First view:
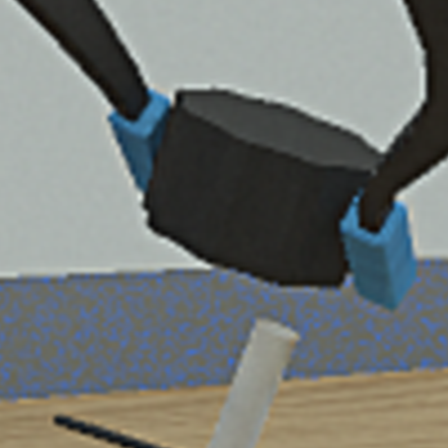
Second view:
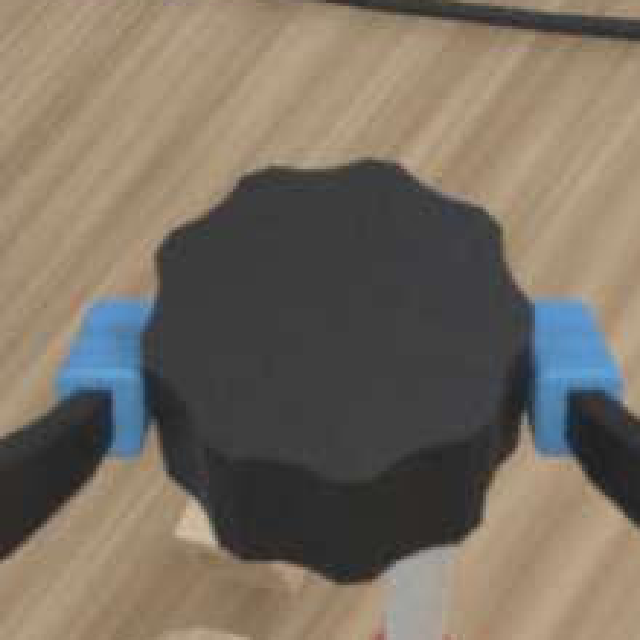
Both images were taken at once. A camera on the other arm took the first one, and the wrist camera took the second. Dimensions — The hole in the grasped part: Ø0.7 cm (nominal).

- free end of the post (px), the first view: [276, 329]
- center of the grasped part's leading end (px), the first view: [245, 244]
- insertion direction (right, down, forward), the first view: [-0.33, 0.90, 0.28]
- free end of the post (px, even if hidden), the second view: [427, 463]
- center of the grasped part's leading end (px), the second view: [338, 422]
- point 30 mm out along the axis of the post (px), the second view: [441, 267]
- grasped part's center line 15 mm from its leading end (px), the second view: [336, 332]
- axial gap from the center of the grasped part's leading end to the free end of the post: 10.3 mm
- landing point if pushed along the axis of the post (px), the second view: [338, 483]
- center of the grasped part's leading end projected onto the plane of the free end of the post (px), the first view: [221, 306]

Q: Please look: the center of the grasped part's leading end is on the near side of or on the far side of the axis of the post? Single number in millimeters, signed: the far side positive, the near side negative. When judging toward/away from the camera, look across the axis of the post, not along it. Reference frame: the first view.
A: +1.0

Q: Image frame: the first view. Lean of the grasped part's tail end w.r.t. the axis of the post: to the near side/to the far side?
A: near side

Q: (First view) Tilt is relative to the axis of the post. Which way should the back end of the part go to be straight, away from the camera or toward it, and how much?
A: Away from the camera, 3.1 degrees.

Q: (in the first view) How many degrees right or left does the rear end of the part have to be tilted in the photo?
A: 2.0° right.

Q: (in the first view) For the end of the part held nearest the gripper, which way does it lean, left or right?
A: left
